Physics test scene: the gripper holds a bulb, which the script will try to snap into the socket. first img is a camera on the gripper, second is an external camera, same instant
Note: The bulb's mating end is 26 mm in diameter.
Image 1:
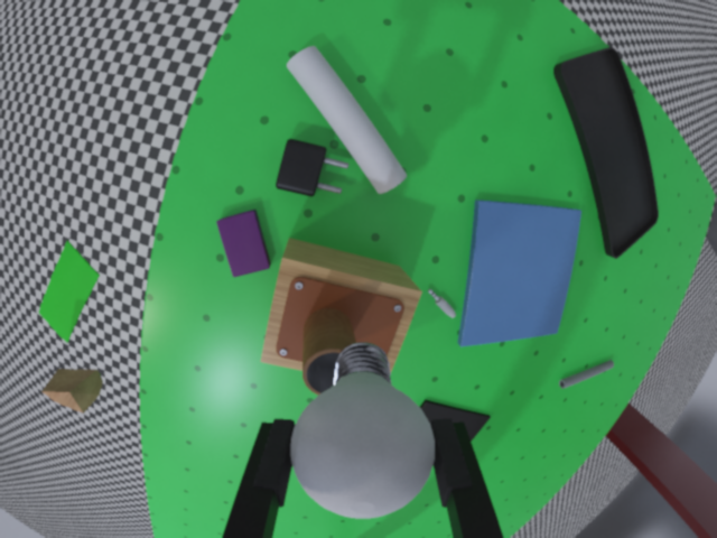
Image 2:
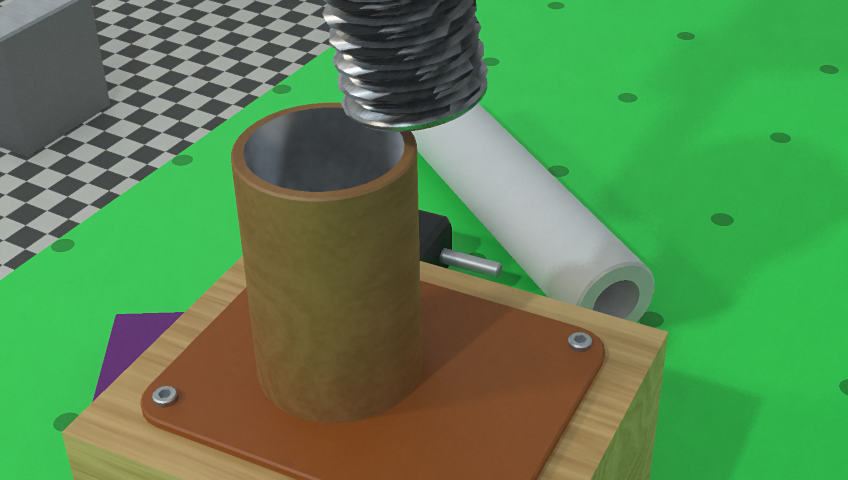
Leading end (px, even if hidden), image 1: (362, 363)
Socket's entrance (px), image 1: (333, 374)
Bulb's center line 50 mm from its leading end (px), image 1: (362, 437)
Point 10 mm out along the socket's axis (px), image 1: (334, 386)
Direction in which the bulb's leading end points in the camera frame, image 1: [0.00, -0.30, 0.95]
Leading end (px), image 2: (416, 97)
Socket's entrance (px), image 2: (324, 147)
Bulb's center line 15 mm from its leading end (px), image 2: (401, 18)
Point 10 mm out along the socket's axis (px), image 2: (320, 96)
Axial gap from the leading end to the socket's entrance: 5.5 mm
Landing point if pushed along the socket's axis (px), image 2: (417, 125)
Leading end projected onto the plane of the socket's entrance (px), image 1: (361, 357)

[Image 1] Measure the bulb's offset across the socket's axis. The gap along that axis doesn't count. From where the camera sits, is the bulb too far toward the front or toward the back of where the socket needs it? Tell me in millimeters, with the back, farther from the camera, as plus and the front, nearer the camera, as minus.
-7.6 mm

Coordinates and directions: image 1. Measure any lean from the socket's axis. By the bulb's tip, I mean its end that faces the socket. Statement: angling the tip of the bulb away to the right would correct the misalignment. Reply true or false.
false

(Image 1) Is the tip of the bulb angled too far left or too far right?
Too far right

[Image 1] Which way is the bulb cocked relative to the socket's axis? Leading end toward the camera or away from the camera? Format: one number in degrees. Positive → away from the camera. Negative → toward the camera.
1.7

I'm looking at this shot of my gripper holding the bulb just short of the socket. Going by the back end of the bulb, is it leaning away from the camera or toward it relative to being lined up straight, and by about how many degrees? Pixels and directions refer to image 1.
Toward the camera, 1.7°

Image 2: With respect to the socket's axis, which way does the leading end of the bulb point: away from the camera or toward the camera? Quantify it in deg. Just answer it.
Toward, 2.4°

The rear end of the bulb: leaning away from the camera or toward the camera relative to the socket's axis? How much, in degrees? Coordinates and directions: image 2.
Away, 2.4°
